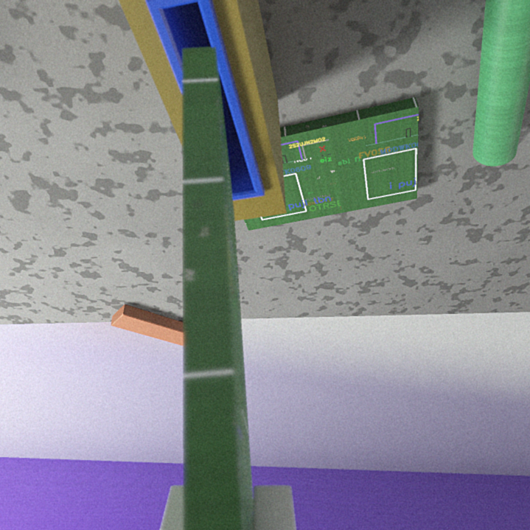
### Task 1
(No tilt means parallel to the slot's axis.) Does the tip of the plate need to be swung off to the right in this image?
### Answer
Yes.

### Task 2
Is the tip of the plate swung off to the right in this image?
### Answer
No.

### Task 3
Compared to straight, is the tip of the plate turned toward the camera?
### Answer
Yes

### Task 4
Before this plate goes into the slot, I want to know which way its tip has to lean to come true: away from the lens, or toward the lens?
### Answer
Away from the lens

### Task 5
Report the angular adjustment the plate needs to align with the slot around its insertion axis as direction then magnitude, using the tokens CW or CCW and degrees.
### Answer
CCW 10
